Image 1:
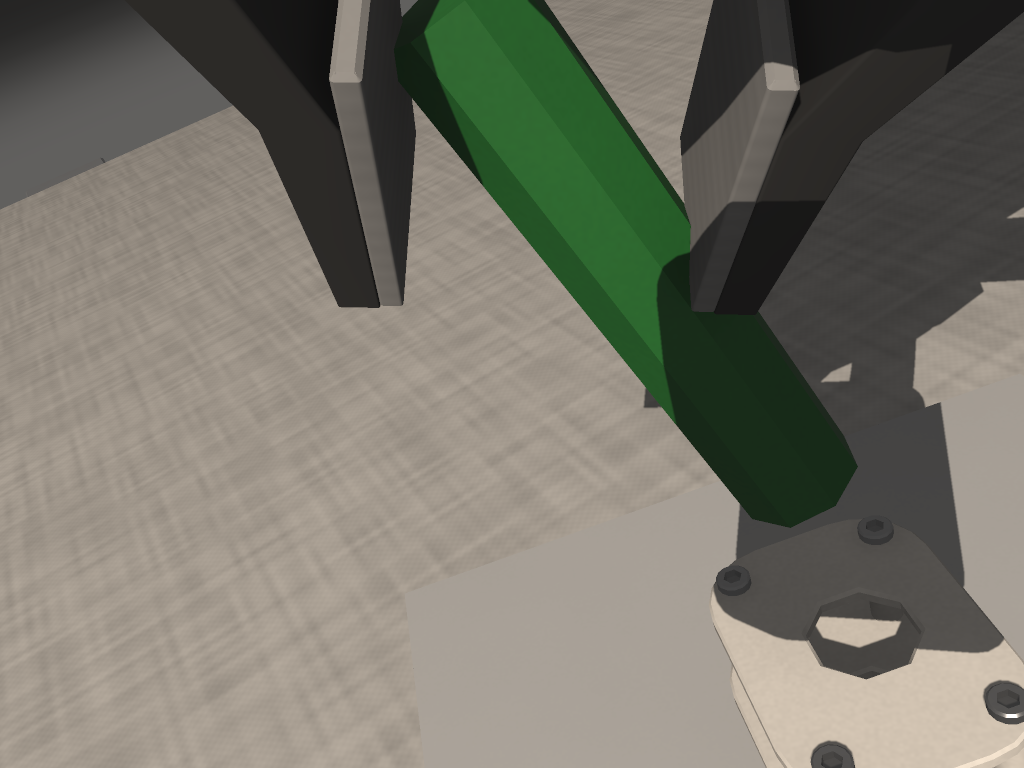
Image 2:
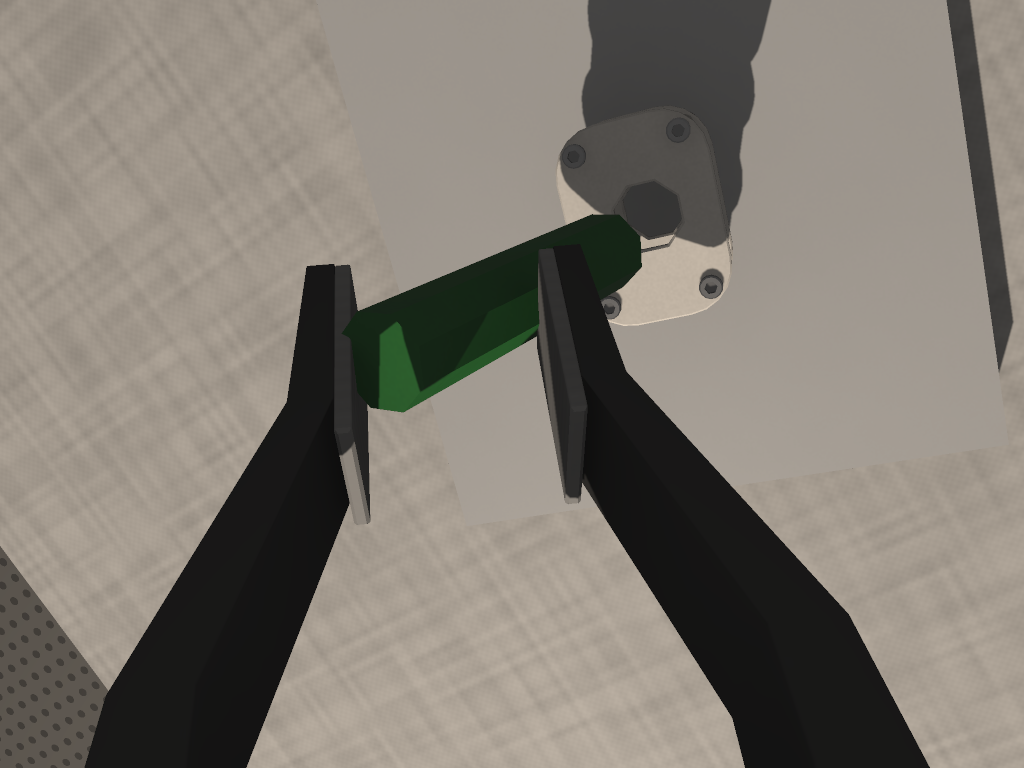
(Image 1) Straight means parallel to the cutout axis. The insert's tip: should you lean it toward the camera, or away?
toward
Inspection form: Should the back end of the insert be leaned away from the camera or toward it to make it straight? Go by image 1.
The back end should be leaned 5° away from the camera.
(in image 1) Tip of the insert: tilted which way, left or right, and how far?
19° to the right
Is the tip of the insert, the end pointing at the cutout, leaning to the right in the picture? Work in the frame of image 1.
Yes
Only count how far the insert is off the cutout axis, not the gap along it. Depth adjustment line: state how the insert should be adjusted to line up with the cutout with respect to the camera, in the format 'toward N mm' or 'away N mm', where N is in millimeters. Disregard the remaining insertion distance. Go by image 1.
away 2.5 mm
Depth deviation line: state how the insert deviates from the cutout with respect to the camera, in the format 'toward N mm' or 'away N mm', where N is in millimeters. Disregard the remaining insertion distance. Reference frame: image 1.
toward 2.5 mm
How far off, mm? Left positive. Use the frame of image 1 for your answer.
4.5 mm
